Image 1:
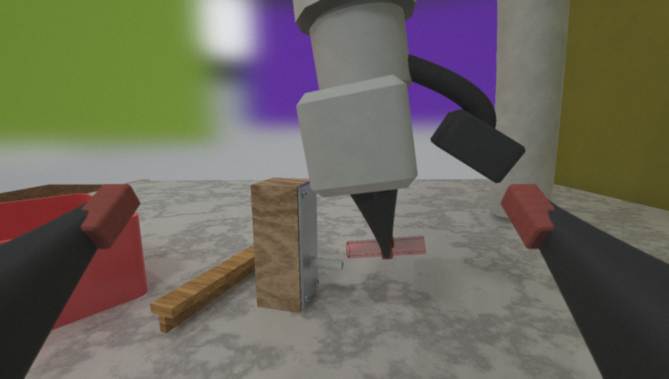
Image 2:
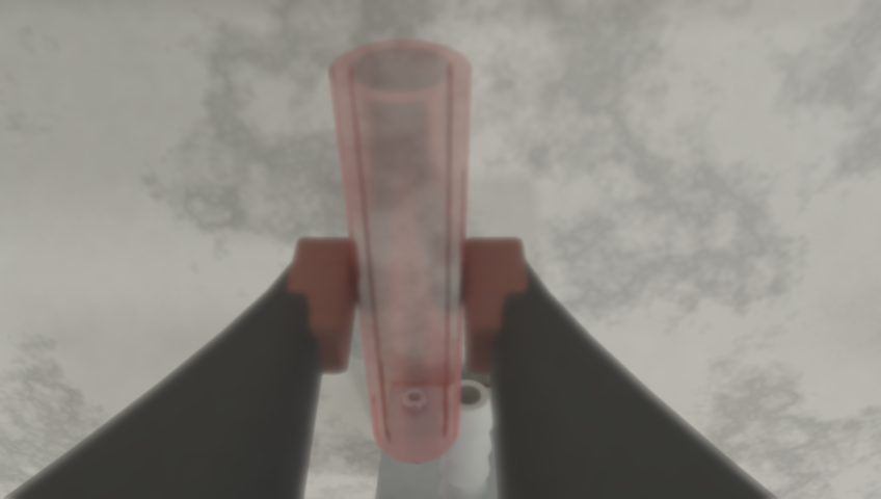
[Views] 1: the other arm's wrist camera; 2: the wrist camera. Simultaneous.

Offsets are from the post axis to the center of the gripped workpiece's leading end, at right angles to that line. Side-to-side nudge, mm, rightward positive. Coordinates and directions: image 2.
8 mm

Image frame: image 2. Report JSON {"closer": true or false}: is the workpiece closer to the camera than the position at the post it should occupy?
{"closer": true}

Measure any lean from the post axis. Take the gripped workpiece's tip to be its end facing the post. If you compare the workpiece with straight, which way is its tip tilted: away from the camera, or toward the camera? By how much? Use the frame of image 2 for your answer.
Away from the camera, 9.0 degrees
